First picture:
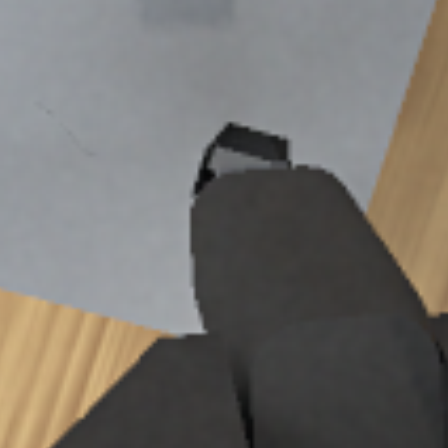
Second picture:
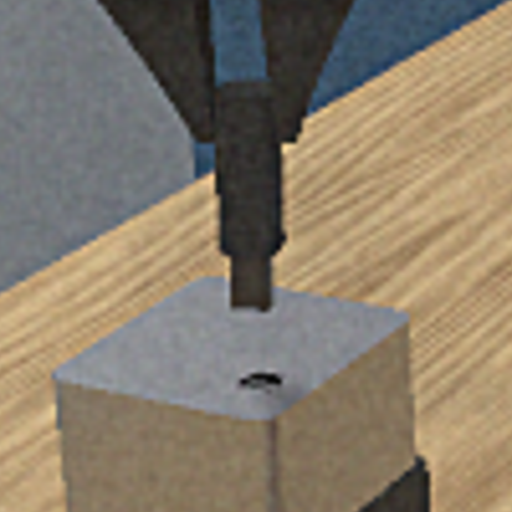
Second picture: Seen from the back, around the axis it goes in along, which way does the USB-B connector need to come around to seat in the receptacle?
Clockwise
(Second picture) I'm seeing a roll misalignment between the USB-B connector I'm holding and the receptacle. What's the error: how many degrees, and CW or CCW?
20.4° CCW
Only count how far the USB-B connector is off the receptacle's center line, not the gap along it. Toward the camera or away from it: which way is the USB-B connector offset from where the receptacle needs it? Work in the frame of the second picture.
Away
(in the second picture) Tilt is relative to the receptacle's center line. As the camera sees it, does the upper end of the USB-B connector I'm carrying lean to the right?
Yes
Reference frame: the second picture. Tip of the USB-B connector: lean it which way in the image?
Right
